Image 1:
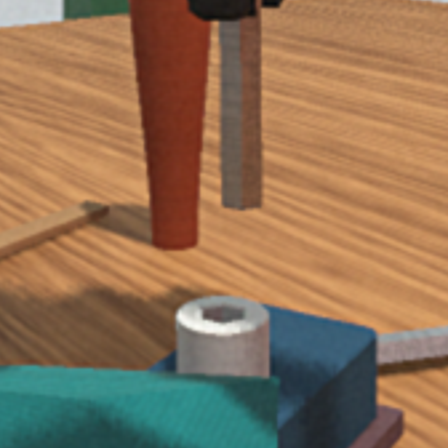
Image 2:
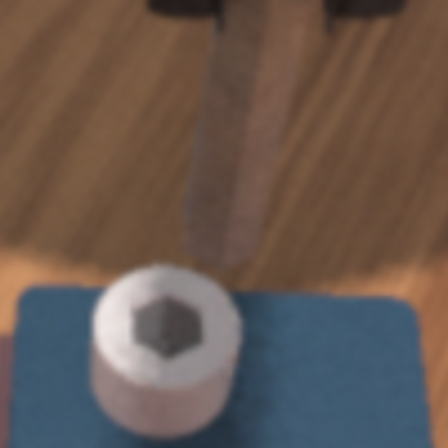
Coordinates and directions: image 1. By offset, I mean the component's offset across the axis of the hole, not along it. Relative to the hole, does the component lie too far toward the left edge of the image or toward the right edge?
It lies too far toward the right edge.
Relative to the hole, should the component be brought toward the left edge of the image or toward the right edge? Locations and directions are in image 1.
It should be brought toward the left edge.
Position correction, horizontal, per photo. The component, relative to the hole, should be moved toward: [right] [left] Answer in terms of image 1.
Left
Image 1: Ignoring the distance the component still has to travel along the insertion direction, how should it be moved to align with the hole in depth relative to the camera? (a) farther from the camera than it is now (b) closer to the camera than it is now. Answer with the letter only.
b
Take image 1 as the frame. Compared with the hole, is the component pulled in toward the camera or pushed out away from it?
Pushed out
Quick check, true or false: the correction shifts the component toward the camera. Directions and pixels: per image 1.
True
